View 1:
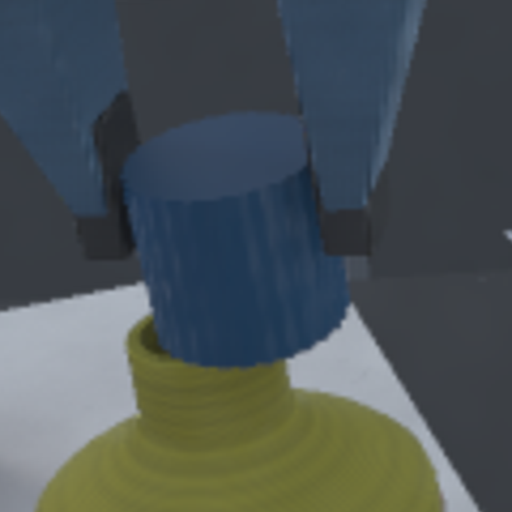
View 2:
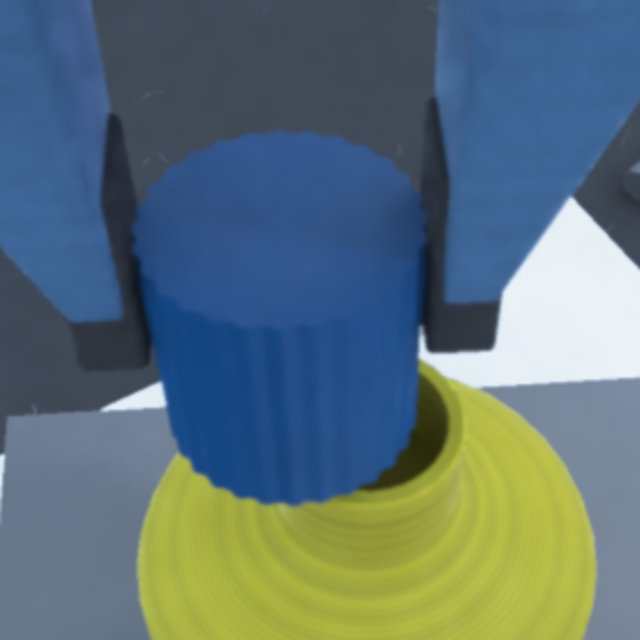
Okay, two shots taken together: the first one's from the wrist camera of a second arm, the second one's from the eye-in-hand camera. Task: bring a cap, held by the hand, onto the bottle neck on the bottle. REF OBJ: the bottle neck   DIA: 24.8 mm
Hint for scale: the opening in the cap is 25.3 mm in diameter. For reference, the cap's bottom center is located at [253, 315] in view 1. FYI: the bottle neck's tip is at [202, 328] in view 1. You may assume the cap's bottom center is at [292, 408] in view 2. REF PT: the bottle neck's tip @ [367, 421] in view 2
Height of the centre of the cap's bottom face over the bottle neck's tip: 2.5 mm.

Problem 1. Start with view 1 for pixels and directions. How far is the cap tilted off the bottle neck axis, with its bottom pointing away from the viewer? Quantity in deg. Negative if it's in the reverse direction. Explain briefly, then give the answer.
If it were straight, the cap would be seen about 65° from end-on
It's seen about 60° from end-on
Its tail end leans 65 - 60 = 5° toward the viewer, so its bottom points away from the viewer
Answer: 5
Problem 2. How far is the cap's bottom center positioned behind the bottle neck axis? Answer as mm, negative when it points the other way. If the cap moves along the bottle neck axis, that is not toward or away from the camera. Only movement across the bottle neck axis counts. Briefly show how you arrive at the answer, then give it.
View 1: bottom at [253, 315], bottle neck at [202, 328]
View 2: bottom at [292, 408], bottle neck at [367, 421]
Let g be the gap along the axis, d the offset away from view 1's camera, and s the offset to the right in view 1
s ≈ 8.2 mm
In view 1 it looks 0.5 mm out along the axis: 0.91 g + 0.42 d - 0.01 s = 0.5
In view 2 it looks 1.6 mm out along the axis: 0.59 g - 0.73 d - 0.35 s = 1.6
Solving: g = 2.5 mm, d = -4.1 mm
Answer: -4.1
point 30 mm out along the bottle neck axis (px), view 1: [172, 147]
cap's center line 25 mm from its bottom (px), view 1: [224, 169]
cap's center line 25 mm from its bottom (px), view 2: [280, 243]
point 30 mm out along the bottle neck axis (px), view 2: [369, 242]
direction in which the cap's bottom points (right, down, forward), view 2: [0.03, 0.52, 0.85]
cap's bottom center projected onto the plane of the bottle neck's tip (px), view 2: [293, 420]
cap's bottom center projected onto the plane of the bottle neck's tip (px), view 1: [255, 330]
